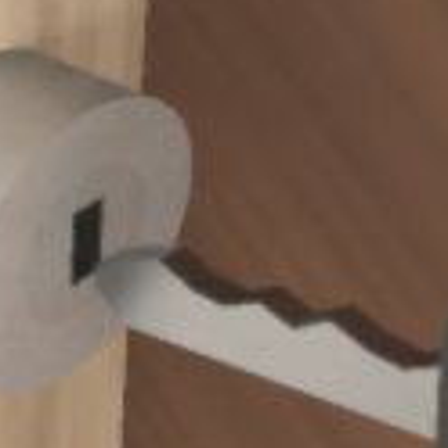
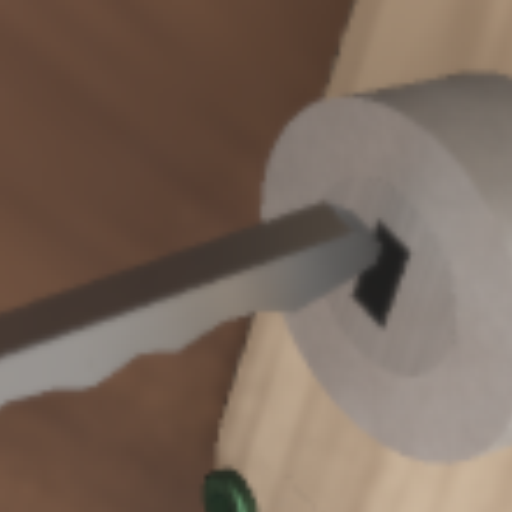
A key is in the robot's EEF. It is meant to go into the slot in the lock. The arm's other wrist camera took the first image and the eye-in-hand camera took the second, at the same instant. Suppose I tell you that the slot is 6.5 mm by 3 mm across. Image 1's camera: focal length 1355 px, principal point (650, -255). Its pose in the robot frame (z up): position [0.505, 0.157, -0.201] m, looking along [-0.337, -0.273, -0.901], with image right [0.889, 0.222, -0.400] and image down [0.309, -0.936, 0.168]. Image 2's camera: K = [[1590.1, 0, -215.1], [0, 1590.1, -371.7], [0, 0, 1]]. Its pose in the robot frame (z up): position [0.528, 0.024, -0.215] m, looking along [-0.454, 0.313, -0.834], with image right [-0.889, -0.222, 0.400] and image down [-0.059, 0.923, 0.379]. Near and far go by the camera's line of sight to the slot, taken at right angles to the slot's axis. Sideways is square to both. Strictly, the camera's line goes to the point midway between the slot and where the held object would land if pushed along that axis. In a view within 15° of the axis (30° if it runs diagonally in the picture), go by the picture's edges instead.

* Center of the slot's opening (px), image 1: (86, 241)
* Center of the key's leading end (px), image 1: (108, 267)
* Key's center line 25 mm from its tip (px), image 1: (387, 365)
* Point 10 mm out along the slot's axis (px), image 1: (191, 291)
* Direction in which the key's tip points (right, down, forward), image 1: [-0.91, -0.12, 0.39]
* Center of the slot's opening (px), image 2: (381, 274)
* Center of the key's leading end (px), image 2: (364, 237)
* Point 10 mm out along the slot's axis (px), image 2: (260, 306)
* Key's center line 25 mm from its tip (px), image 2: (31, 358)
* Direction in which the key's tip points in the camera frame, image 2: [0.91, -0.13, 0.39]
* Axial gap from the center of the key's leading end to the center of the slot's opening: 1.3 mm
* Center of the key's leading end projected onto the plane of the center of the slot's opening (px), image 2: (379, 233)
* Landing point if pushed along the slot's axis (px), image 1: (96, 261)
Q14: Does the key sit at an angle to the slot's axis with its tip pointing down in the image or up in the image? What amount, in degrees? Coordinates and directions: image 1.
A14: Down, 4 deg
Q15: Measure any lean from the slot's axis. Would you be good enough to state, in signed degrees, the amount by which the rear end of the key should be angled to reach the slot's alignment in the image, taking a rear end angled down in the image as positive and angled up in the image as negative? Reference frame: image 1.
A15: +4°
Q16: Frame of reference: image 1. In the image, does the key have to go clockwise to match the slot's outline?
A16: No.
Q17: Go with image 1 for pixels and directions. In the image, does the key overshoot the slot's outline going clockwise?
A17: Yes.
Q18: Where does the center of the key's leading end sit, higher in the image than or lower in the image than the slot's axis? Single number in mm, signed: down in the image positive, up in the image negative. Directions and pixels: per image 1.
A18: 0.9
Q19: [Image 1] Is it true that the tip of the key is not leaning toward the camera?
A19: Yes
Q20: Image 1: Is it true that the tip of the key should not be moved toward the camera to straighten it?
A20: No
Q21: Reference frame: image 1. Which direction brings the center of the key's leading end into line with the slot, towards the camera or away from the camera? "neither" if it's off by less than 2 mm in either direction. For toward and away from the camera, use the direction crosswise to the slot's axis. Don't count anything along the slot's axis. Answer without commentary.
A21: Towards
